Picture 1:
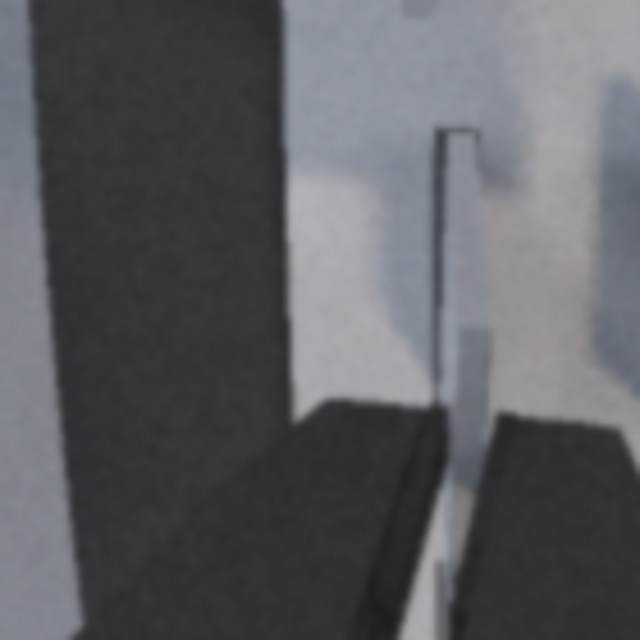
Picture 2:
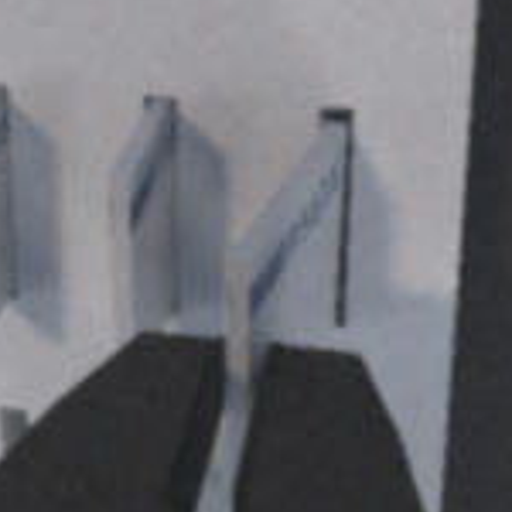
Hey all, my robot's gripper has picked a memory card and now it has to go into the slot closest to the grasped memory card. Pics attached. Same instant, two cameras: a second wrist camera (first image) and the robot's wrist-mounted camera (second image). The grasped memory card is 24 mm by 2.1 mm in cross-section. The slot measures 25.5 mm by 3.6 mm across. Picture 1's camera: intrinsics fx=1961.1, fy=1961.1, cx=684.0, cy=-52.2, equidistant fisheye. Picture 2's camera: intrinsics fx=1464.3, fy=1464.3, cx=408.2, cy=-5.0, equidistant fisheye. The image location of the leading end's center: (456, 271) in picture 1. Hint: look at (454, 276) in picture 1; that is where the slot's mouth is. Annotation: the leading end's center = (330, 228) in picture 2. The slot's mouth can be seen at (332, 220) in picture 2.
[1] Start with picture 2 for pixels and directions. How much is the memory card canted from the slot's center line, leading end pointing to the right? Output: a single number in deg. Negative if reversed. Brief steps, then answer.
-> Leading end at (330, 228)
30 mm back along its center line: (244, 368)
If it were straight, that would be at (301, 375)
The difference has a component of 57.3 px to the left
At about 11.57 px/mm, that's 57.3 / 11.57 = 5.0 mm
Its back end leans asin(5.0 / 30) = 10° that way, so its leading end points to the right
Answer: 10

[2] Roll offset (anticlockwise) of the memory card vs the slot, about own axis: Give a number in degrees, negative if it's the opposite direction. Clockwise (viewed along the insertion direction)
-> -1

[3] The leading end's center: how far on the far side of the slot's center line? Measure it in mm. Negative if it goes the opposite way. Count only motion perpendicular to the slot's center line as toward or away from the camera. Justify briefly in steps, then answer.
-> Picture 2: leading end at (330, 228), slot at (332, 220)
Picture 1: leading end at (456, 271), slot at (454, 276)
Let g be the gap along the axis, d the offset away from picture 2's camera, and s the offset to the right in picture 2
s ≈ -0.1 mm
In picture 2 it looks 0.8 mm out along the axis: 0.43 g + 0.9 d = 0.8
In picture 1 it looks -0.5 mm out along the axis: 0.46 g - 0.88 d + 0.12 s = -0.5
Solving: g = 0.3 mm, d = 0.7 mm
Answer: 0.7
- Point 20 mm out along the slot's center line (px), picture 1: (414, 400)
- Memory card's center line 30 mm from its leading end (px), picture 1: (468, 472)
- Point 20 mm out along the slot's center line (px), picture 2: (314, 312)
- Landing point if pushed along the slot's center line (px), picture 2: (330, 226)
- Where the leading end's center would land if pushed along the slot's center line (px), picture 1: (457, 269)

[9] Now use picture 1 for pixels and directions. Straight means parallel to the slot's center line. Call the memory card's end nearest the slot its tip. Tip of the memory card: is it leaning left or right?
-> Left.

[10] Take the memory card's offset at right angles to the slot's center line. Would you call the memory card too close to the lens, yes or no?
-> Yes

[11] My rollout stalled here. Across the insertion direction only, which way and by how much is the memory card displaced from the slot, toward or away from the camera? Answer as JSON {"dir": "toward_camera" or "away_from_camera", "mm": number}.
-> {"dir": "toward_camera", "mm": 0.7}
